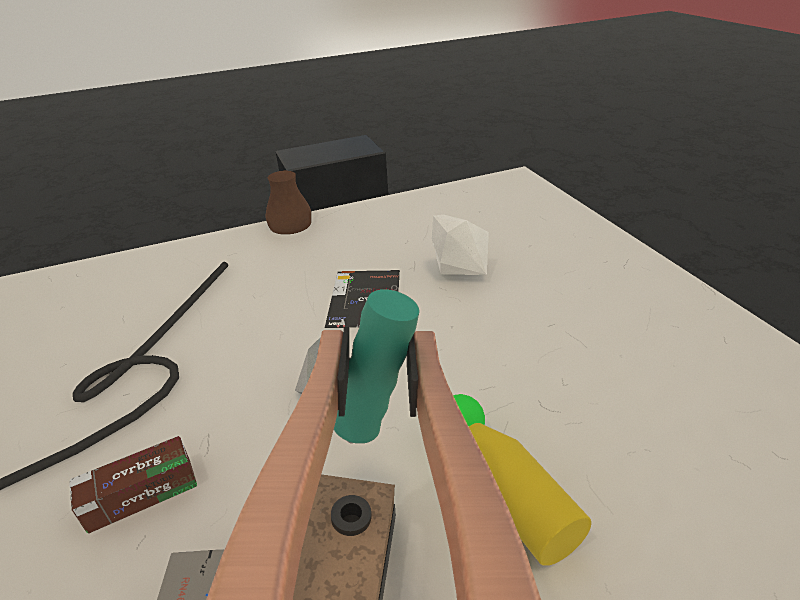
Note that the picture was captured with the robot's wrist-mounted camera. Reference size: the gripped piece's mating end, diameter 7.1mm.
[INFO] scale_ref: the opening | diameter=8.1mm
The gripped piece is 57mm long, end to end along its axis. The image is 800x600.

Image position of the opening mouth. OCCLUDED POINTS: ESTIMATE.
(351,512)

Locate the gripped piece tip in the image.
(350,439)

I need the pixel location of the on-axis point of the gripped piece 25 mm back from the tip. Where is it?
(367,386)

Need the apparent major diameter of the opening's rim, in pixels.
22 px

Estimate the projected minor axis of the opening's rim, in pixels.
19 px

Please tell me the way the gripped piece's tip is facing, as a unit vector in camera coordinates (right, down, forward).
[-0.26, 0.81, 0.53]

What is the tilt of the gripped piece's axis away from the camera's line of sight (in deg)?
44 deg

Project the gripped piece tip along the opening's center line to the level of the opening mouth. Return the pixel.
(351,501)

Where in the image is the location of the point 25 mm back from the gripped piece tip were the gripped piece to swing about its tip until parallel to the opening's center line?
(350,387)

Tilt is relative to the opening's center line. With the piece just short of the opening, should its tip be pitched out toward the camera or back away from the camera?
Back away from the camera

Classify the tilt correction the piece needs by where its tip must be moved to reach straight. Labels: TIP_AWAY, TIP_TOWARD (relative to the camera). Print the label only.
TIP_AWAY

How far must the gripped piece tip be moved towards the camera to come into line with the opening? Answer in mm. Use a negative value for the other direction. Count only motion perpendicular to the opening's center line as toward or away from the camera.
4.6

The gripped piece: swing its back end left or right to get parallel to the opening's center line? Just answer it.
Left

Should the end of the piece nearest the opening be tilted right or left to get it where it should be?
right

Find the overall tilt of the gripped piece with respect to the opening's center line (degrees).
13 deg
